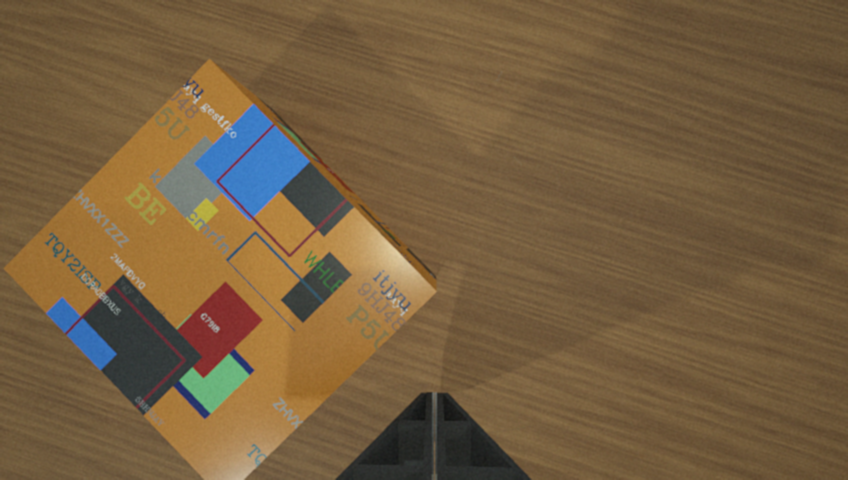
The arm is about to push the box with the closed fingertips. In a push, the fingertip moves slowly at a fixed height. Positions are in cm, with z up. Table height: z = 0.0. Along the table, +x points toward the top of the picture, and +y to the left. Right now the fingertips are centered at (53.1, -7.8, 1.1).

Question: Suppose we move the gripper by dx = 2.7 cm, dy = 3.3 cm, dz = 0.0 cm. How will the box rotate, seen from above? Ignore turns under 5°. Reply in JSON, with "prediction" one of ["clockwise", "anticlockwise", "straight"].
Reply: {"prediction": "straight"}

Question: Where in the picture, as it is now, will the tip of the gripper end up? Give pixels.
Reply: (328, 323)

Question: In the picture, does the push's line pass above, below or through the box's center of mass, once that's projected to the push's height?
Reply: Through it
